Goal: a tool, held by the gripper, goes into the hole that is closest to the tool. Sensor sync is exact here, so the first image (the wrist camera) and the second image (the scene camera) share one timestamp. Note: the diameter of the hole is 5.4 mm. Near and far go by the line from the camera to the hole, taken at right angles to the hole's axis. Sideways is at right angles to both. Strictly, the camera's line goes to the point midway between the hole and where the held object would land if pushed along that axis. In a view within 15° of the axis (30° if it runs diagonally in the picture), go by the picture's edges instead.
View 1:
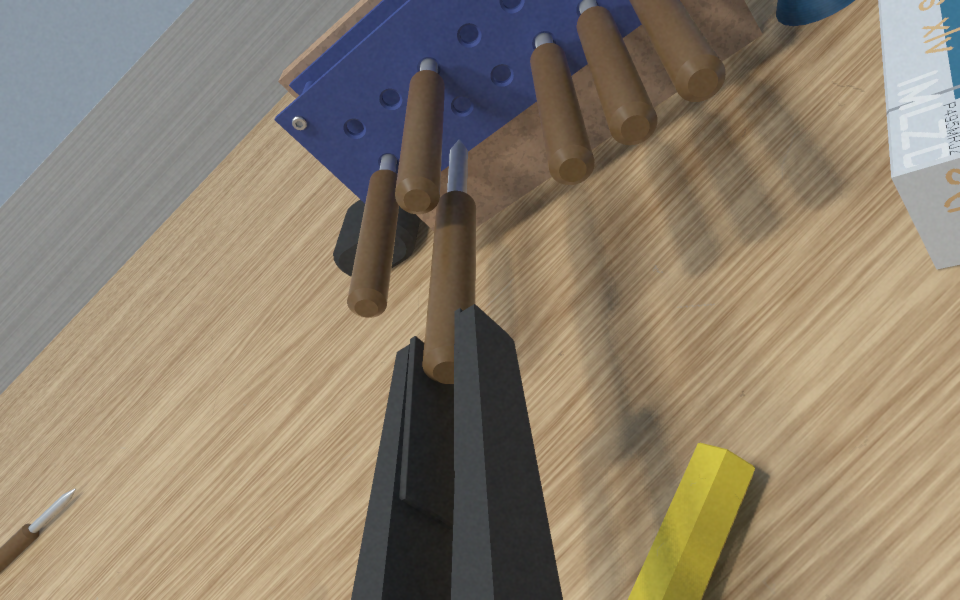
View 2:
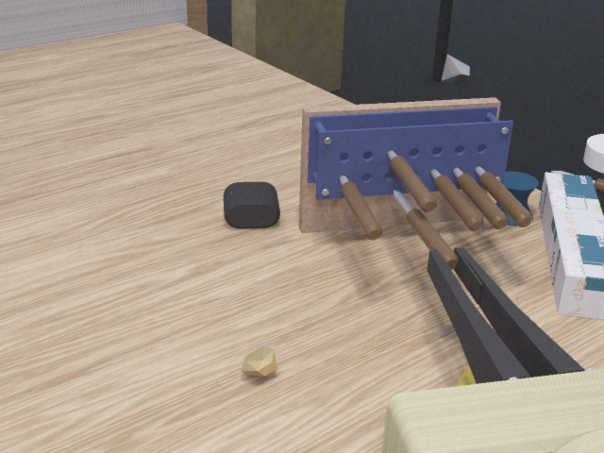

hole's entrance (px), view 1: (462, 106)
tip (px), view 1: (459, 140)
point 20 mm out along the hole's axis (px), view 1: (462, 137)
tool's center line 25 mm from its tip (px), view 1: (457, 183)
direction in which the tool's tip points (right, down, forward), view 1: [0.00, -0.62, 0.78]
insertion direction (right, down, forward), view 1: [-0.02, -0.65, 0.76]
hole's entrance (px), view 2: (389, 176)
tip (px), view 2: (393, 190)
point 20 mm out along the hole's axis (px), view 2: (399, 190)
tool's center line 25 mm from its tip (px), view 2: (407, 207)
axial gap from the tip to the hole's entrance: 17 mm
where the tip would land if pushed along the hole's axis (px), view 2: (385, 178)
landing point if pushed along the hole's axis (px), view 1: (459, 114)

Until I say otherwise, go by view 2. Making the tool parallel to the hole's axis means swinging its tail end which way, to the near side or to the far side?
far side

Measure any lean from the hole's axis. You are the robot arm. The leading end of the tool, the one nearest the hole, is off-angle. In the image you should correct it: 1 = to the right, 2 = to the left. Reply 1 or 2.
1

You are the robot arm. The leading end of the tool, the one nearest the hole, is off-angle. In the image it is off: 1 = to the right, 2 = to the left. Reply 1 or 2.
2

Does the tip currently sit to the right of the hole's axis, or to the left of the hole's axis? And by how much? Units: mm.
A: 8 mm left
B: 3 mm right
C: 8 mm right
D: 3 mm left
D

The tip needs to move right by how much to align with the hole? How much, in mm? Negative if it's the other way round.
3

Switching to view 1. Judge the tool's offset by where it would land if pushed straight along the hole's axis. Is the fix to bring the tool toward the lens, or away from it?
Toward the lens, 3 mm.

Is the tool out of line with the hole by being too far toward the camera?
No

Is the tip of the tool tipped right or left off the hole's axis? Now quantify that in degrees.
right, 1°

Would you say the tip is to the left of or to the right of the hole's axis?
left
